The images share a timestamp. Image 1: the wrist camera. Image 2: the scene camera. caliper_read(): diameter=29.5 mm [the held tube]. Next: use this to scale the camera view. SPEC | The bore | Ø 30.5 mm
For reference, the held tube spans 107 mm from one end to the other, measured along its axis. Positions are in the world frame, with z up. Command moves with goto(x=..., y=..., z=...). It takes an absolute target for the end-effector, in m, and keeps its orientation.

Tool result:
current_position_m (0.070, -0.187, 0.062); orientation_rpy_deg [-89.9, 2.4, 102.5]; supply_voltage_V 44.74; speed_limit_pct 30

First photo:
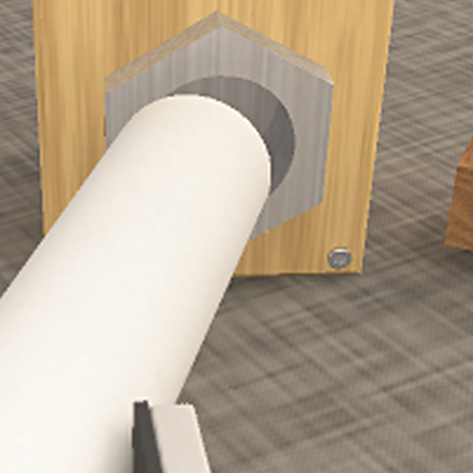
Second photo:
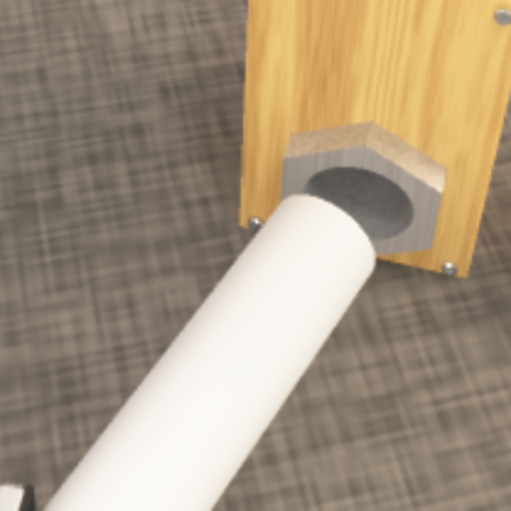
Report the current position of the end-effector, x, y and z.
(0.070, -0.187, 0.062)

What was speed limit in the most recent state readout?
30%
